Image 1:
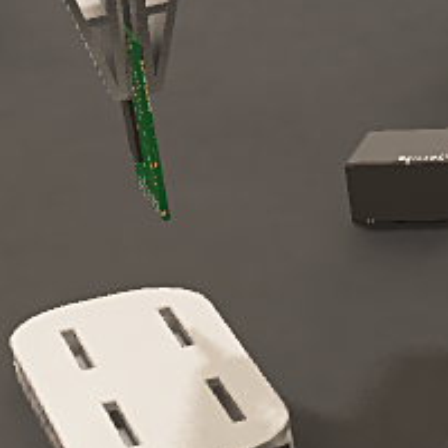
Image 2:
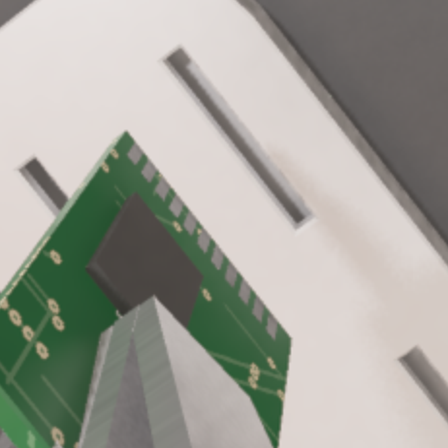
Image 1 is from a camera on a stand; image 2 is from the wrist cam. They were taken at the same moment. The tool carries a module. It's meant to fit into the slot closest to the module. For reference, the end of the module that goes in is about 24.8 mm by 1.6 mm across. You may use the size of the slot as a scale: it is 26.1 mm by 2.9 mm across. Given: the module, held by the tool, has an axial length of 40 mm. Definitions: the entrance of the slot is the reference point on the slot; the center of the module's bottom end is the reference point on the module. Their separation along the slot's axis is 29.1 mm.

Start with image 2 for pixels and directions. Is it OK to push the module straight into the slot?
Yes. It's lined up and straight, so push it straight in.
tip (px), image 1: [154, 203]
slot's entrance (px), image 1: [176, 325]
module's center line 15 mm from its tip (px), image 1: [142, 138]
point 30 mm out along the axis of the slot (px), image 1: [153, 200]
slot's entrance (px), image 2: [238, 140]
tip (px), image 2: [203, 238]
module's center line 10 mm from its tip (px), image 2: [186, 287]
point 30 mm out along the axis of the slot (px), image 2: [202, 242]
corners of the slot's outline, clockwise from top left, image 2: [161, 61], [180, 47], [314, 218], [295, 232]
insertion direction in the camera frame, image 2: [0.11, -0.15, 0.98]
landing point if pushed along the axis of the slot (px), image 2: [238, 140]
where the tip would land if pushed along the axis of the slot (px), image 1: [176, 325]
